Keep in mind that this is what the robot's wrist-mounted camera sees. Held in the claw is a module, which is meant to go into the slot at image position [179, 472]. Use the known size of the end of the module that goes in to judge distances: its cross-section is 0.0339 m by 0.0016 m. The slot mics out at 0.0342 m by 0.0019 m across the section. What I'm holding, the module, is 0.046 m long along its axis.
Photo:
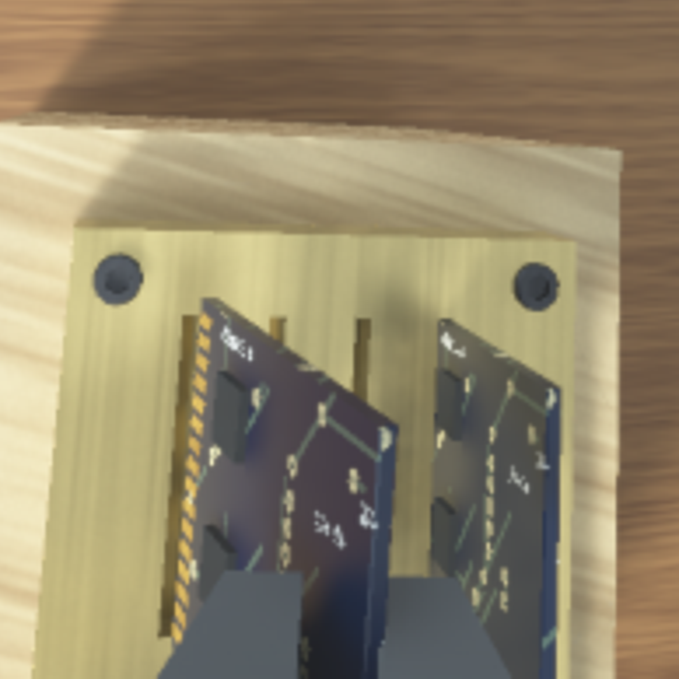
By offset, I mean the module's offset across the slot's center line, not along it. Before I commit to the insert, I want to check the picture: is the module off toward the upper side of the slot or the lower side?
It's off toward the upper side in the picture.

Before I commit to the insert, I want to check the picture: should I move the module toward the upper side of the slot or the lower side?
Move it toward the lower side in the picture.

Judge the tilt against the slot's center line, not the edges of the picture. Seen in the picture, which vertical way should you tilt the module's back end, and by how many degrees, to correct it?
Up, 4°

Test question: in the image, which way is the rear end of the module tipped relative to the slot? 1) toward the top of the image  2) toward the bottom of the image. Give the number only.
2

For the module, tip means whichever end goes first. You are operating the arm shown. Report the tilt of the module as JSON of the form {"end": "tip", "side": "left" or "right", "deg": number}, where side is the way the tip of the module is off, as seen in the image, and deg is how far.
{"end": "tip", "side": "left", "deg": 12}

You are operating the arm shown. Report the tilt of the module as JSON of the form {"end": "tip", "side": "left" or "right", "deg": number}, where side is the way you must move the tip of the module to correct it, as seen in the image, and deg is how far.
{"end": "tip", "side": "right", "deg": 12}

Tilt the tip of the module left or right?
Right
